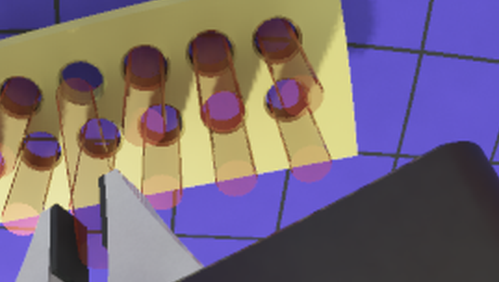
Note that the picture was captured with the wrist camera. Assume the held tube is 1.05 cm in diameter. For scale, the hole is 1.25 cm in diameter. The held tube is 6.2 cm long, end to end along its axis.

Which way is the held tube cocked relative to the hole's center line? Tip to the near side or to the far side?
Near side

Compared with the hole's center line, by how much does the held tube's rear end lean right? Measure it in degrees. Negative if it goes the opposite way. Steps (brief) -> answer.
Tip at (74, 92)
50 mm back along its center line: (96, 211)
If it were straight, that would be at (49, 193)
The difference has a component of 50.8 px right
At about 4.6 px/mm, that's 50.8 / 4.6 = 11.0 mm
Its rear end leans asin(11.0 / 50) = 13° that way, so its tip points left
Answer: 13

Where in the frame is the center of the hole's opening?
(81, 83)

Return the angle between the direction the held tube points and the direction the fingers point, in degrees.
6°

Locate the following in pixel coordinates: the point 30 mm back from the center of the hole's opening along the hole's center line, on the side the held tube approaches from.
(69, 135)

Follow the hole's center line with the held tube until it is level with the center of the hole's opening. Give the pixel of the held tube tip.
(75, 87)
